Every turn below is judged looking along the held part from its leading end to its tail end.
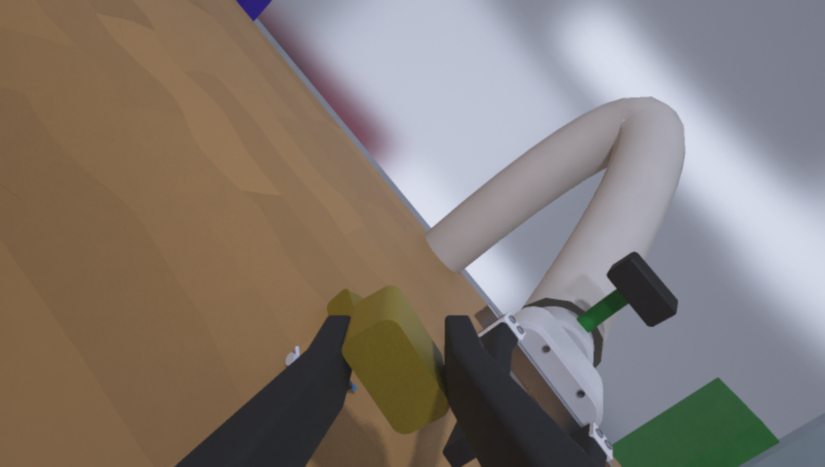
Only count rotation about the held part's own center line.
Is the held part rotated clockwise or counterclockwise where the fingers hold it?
Clockwise

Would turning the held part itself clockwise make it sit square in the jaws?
No
